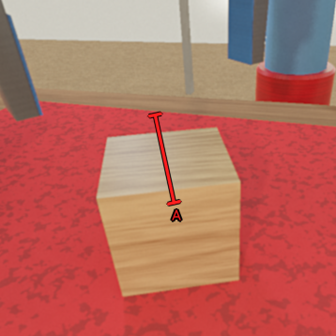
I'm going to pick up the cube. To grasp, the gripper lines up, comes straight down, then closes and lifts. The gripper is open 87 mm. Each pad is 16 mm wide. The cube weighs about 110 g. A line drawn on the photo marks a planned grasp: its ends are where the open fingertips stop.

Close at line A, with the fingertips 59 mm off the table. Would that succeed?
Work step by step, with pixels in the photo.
Open fingertips: (155, 114) and (174, 202)
Way in: clear.
Between the pads: nothing. They close 3 mm short of it.
Answer: No
